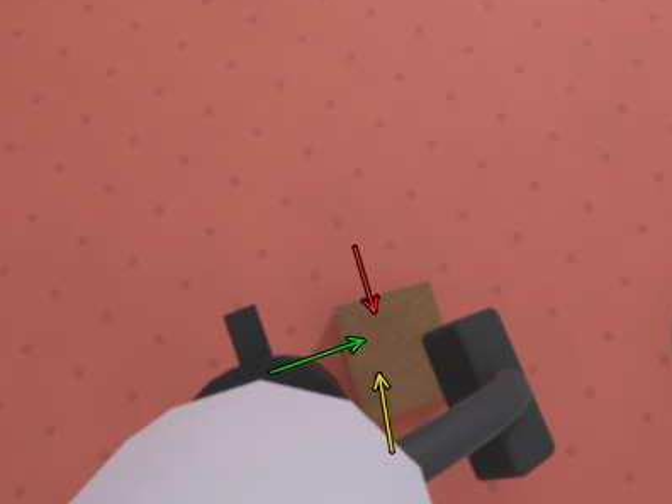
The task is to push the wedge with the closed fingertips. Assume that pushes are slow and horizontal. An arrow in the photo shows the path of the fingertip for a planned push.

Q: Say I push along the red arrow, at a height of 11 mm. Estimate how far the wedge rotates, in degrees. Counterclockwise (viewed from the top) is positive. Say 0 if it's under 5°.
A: 0

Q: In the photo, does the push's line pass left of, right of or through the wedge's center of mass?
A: Through it

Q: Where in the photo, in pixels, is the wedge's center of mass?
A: (385, 352)

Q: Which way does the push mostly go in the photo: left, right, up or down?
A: down

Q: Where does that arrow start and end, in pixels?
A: From (354, 246) to (374, 311)
